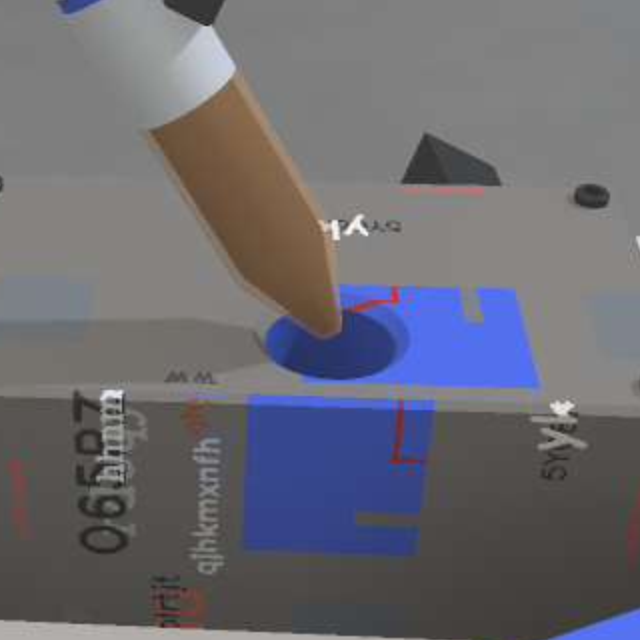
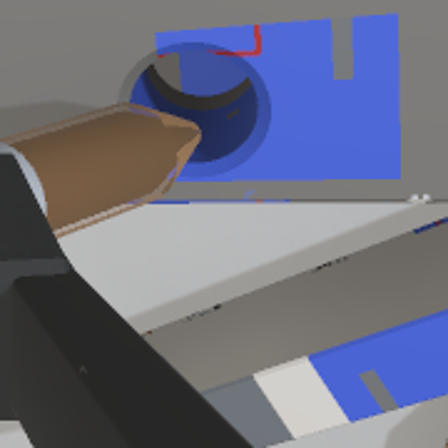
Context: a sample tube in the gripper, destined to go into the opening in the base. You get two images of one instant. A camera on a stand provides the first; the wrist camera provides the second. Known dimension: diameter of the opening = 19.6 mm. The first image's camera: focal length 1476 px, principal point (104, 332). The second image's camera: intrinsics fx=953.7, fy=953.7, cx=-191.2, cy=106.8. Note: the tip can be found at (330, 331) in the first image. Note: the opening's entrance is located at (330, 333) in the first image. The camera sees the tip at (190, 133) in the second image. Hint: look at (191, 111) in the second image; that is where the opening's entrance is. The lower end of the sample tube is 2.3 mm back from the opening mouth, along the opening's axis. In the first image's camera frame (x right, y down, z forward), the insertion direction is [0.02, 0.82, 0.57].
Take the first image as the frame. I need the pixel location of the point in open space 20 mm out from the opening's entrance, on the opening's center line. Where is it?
(339, 217)
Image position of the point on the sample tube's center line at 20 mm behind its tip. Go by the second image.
(107, 161)
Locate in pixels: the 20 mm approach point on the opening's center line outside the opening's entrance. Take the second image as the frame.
(183, 156)
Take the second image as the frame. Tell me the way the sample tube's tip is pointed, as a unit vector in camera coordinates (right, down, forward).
[0.83, -0.20, 0.52]
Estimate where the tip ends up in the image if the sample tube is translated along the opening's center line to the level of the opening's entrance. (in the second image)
(190, 128)
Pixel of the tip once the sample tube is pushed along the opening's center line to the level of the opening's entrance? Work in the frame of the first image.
(329, 344)
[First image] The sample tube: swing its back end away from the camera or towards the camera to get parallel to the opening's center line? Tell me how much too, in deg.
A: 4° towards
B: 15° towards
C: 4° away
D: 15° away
A
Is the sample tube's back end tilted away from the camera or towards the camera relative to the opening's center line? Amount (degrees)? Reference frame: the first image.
4° away
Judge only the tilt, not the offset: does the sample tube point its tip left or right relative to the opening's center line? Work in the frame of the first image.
Right
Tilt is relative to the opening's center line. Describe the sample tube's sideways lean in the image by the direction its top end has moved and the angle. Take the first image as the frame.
Left, 32°
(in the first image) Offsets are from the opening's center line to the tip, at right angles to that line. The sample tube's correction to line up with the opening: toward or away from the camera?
Away
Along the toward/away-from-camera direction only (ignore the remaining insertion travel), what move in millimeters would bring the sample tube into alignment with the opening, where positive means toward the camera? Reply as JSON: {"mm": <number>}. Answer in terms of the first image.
{"mm": -3}
